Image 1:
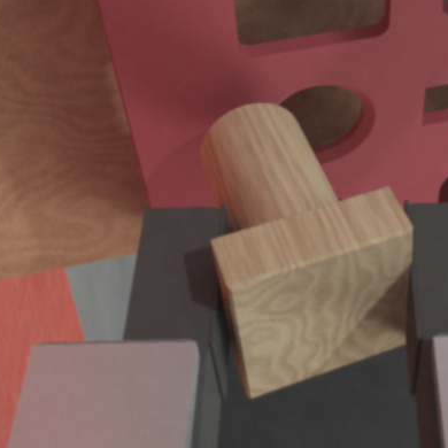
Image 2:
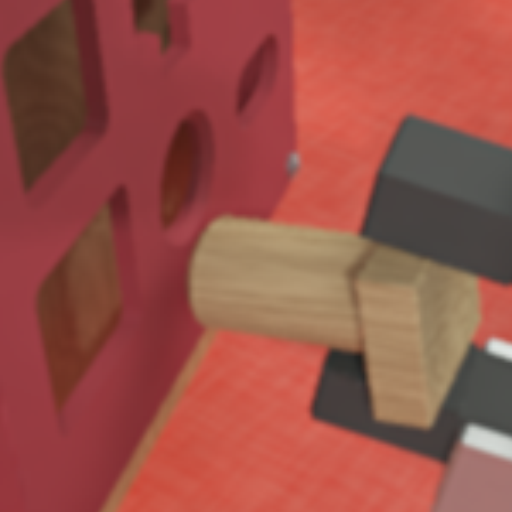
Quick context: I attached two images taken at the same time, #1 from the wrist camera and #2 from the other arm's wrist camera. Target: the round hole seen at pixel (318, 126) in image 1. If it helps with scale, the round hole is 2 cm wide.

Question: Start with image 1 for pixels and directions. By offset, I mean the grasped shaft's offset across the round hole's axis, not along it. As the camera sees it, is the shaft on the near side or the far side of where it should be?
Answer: the near side
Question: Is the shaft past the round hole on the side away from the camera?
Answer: No
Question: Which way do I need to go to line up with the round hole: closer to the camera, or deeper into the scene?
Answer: Deeper into the scene.
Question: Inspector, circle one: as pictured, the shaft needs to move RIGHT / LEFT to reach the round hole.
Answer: Right
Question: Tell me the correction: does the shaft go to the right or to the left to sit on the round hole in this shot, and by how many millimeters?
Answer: To the right, 13.8 millimeters
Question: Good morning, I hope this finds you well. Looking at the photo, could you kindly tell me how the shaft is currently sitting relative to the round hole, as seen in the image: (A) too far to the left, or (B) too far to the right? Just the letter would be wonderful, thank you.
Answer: A
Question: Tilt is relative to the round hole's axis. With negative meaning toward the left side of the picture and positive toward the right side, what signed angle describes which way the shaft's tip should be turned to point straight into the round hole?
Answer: +8°
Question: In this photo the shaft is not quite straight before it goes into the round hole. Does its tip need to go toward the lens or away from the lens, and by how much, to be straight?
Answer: Toward the lens, 6°
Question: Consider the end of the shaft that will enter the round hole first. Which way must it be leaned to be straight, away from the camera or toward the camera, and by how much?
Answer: Toward the camera, 6°
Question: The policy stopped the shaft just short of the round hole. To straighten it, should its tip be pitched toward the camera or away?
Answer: Its tip should be pitched toward the camera.
